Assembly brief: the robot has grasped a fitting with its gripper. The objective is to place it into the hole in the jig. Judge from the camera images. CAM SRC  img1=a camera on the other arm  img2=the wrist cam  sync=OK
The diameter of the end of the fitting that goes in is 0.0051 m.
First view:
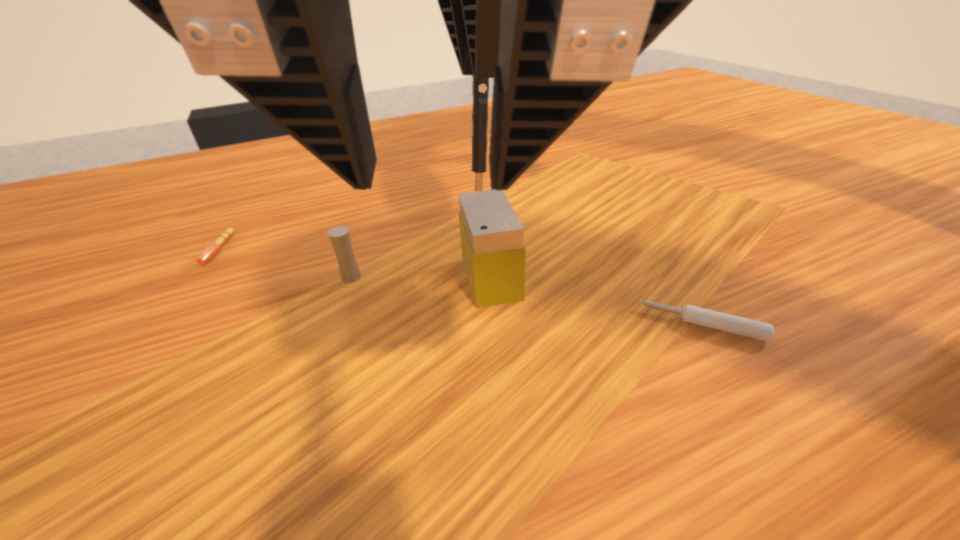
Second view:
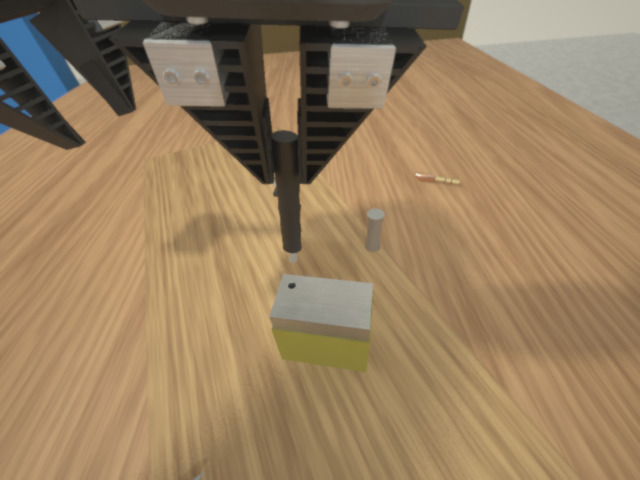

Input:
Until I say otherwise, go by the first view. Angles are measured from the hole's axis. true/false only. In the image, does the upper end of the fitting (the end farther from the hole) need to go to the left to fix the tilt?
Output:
true
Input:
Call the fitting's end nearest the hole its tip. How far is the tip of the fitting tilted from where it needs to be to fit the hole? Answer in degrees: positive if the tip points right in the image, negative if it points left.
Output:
-4°
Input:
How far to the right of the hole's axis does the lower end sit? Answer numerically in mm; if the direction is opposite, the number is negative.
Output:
-2.2
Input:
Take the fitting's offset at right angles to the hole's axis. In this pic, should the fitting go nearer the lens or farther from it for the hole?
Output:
Nearer
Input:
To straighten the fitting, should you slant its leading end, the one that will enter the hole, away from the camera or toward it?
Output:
away
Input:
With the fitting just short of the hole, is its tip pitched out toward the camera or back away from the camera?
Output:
Out toward the camera
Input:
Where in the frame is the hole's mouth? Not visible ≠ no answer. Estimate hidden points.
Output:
(483, 227)
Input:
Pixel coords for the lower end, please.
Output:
(478, 190)
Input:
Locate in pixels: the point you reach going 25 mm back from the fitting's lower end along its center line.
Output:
(479, 151)
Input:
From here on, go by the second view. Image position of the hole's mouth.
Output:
(291, 285)
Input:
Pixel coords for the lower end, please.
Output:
(292, 259)
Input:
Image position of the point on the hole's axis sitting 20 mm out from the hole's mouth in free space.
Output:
(287, 266)
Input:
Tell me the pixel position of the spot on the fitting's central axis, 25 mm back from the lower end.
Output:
(291, 233)
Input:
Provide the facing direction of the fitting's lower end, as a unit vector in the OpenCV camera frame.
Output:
[-0.03, 0.63, 0.78]
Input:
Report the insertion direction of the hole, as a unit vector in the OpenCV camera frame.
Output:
[0.06, 0.71, 0.70]
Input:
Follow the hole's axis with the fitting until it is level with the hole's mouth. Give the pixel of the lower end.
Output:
(297, 284)
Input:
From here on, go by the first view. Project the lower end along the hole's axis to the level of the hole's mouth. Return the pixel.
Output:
(480, 225)
